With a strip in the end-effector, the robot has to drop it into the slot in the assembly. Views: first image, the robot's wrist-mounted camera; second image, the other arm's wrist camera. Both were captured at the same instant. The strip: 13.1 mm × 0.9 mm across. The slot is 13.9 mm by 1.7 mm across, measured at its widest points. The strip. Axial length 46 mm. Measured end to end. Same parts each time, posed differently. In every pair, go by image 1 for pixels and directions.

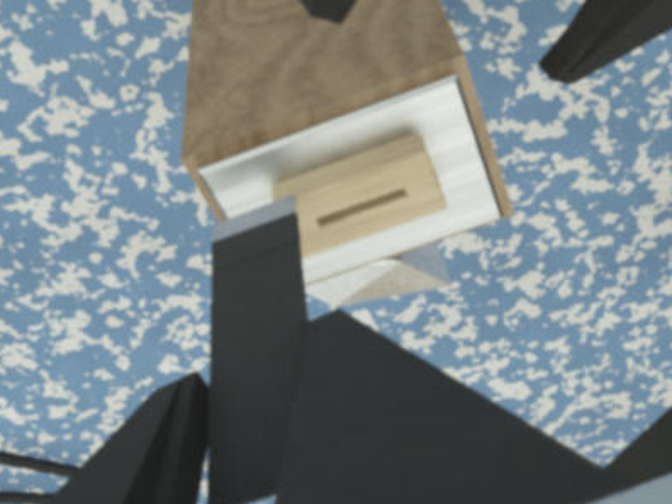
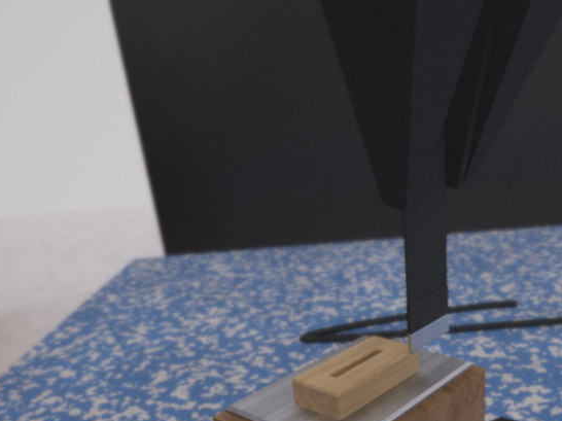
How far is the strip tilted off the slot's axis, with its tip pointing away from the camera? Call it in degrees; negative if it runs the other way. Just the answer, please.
0
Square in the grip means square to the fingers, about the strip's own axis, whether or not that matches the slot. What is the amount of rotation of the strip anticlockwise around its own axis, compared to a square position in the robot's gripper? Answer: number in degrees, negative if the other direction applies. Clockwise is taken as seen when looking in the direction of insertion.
-5
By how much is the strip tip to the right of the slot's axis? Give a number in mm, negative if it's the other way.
-16
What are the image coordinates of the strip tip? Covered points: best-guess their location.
(253, 211)
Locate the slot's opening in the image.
(361, 208)
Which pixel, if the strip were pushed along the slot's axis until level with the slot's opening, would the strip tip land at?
(253, 210)
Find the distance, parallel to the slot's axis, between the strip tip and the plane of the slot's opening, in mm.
0 mm

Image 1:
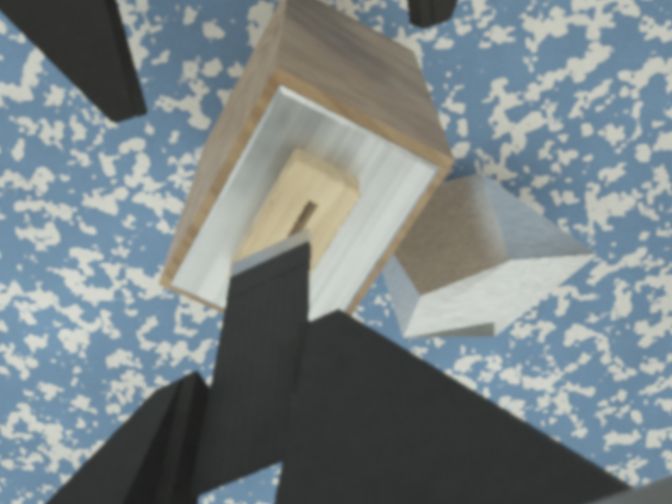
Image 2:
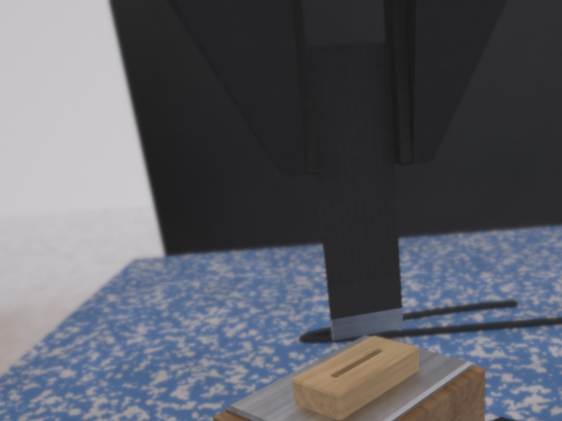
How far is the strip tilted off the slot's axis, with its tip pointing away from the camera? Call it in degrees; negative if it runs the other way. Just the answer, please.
0
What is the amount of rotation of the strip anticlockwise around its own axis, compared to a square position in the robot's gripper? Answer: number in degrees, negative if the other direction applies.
0
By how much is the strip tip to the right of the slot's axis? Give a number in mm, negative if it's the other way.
-3
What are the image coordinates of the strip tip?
(271, 247)
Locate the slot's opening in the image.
(292, 237)
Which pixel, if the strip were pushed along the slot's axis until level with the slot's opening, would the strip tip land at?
(273, 227)
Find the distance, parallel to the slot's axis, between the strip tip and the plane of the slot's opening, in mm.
7 mm

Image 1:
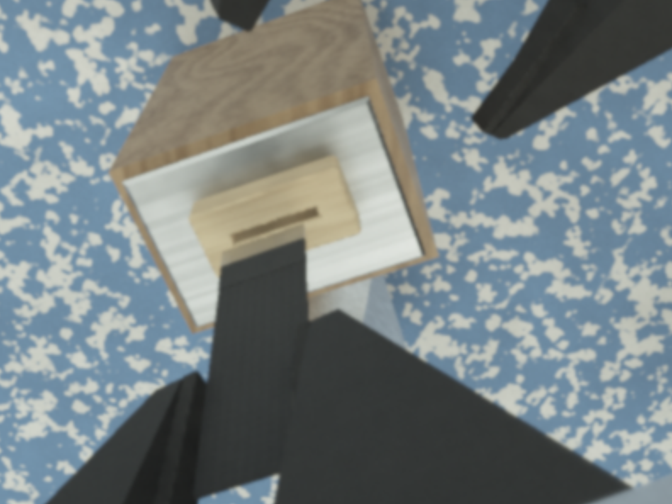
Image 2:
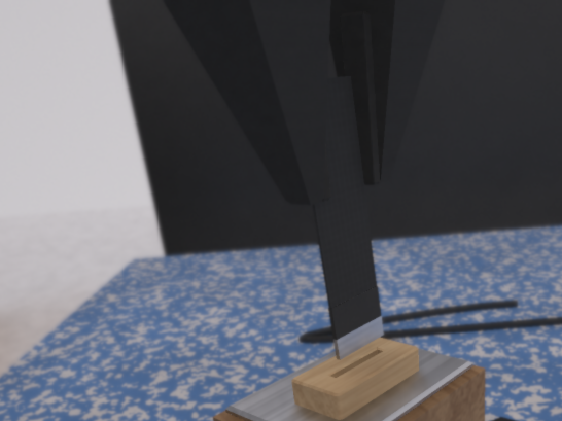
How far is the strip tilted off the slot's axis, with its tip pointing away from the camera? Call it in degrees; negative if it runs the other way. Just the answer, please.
-2
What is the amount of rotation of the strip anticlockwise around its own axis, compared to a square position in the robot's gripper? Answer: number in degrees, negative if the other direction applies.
-7
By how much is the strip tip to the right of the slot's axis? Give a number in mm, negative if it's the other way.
-1
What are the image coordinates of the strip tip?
(263, 239)
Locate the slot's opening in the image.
(275, 226)
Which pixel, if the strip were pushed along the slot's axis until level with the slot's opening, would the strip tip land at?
(264, 232)
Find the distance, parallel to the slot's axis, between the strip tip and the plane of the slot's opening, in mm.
2 mm

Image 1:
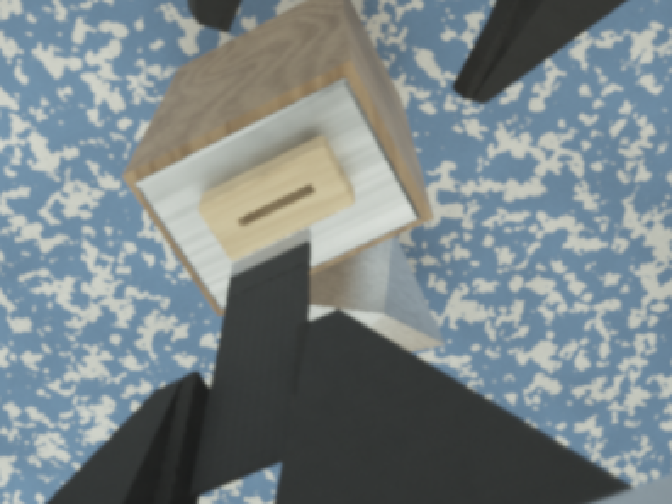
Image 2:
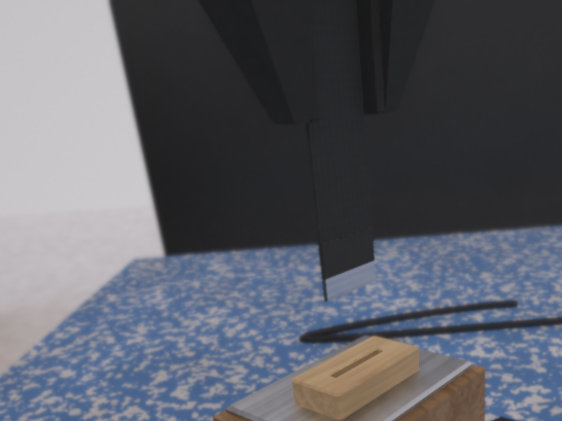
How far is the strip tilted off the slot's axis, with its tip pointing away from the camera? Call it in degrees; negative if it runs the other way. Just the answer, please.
0
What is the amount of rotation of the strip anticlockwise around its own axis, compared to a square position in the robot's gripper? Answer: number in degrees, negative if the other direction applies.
0
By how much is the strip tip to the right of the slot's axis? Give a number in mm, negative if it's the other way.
0
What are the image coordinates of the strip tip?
(271, 247)
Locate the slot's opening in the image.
(276, 206)
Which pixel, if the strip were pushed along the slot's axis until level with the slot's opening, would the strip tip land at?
(276, 206)
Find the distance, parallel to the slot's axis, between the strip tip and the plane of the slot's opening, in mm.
14 mm

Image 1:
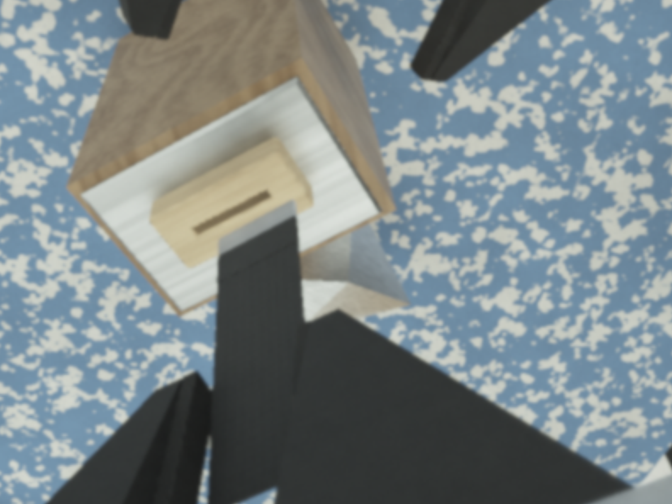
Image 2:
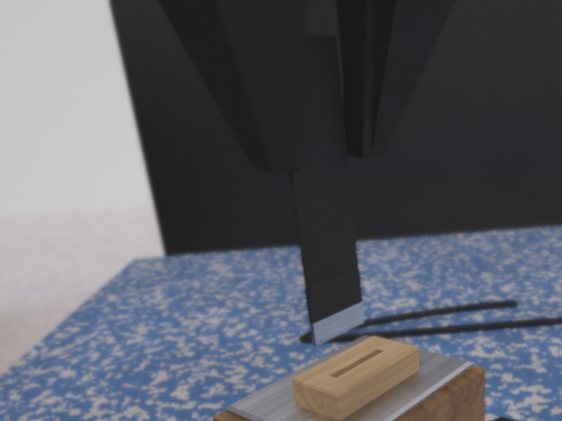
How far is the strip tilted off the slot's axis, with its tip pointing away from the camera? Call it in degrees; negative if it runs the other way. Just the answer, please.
-2
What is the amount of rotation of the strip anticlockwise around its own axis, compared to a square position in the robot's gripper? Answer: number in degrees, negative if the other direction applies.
4
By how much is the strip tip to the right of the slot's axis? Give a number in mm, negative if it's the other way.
4
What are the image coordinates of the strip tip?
(257, 221)
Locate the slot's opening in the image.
(231, 213)
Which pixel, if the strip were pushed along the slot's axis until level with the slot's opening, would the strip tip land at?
(256, 191)
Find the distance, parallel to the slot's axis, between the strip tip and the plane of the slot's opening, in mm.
8 mm

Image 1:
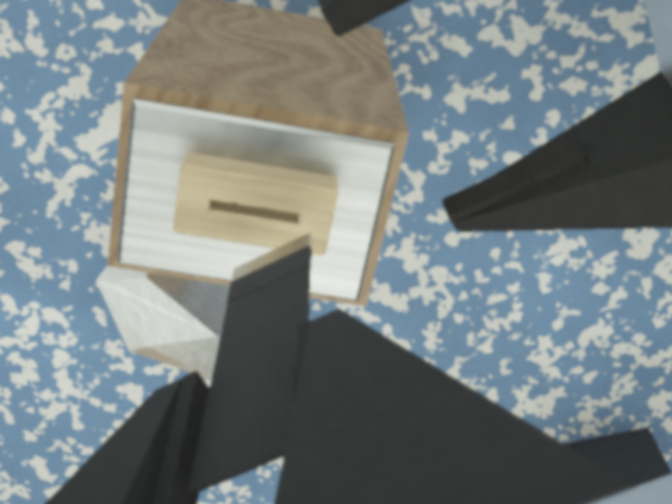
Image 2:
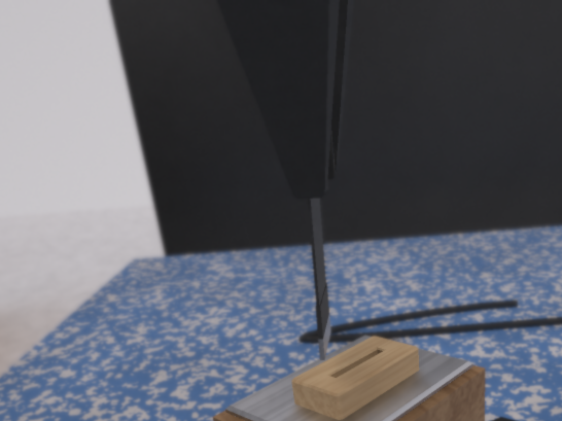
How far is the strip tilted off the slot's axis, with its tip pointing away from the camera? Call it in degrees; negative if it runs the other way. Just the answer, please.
2
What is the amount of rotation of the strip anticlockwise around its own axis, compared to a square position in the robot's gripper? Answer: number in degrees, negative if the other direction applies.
0
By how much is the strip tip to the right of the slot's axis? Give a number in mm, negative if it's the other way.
4
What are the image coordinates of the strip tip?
(272, 252)
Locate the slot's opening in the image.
(254, 212)
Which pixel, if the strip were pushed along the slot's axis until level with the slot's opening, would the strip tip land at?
(273, 240)
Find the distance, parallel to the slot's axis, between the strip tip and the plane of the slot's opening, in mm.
4 mm
